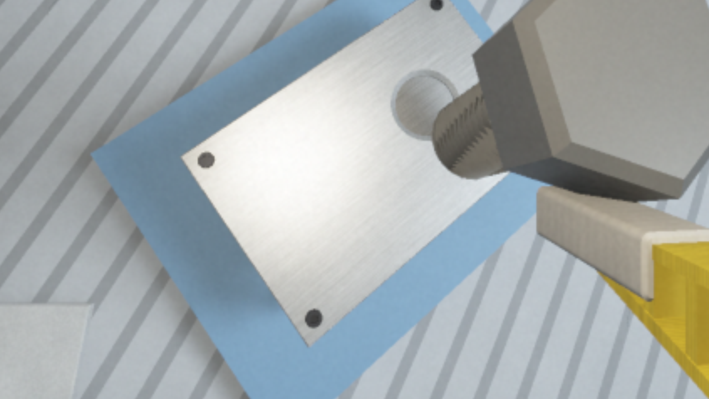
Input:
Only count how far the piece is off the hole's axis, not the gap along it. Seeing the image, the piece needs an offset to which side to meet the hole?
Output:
The right
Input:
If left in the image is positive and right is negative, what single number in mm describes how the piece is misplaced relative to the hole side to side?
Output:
+1.3 mm
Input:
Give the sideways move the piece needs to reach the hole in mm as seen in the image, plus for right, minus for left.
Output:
+1.3 mm
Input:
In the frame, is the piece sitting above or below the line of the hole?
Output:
Below
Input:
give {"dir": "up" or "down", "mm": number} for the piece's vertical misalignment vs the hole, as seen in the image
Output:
{"dir": "down", "mm": 18.1}
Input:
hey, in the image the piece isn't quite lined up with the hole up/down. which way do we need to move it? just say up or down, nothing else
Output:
up
